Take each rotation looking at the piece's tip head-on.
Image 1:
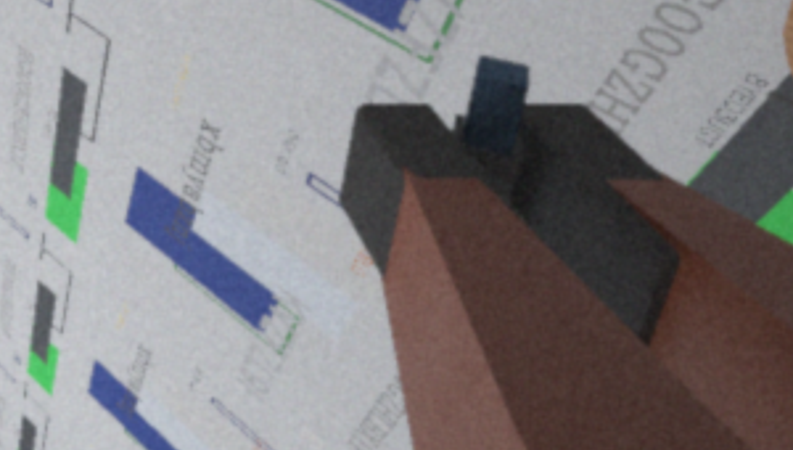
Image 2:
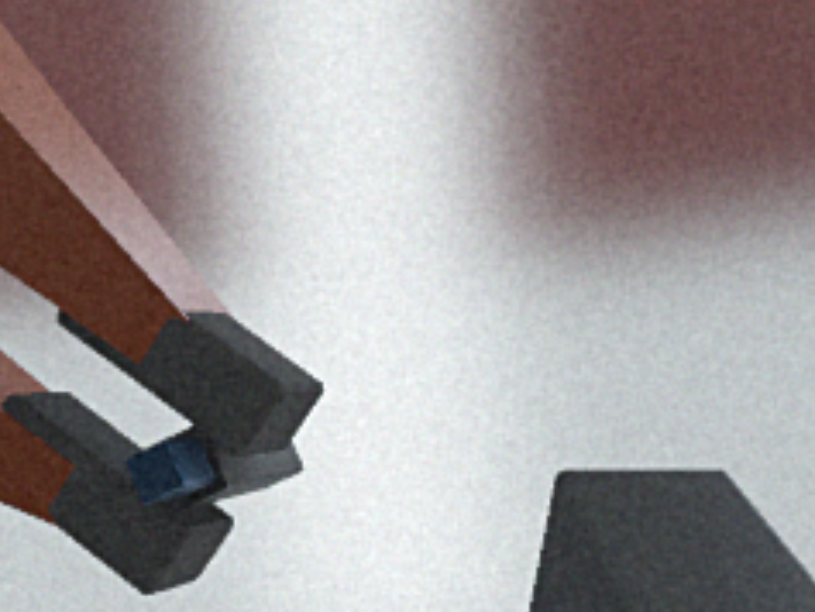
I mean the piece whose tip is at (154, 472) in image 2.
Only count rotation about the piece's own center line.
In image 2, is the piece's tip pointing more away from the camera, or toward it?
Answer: Toward
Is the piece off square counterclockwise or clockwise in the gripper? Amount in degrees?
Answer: Clockwise, 30 deg
